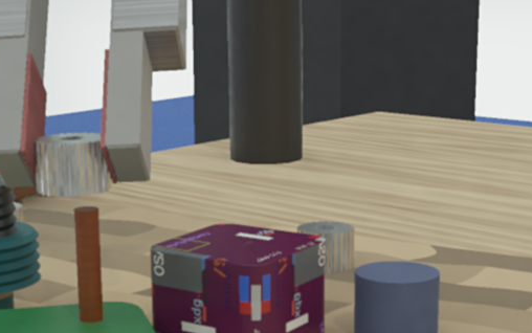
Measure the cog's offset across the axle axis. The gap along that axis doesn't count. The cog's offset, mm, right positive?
-3 mm

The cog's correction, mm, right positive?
3 mm

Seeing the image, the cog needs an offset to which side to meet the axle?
The right
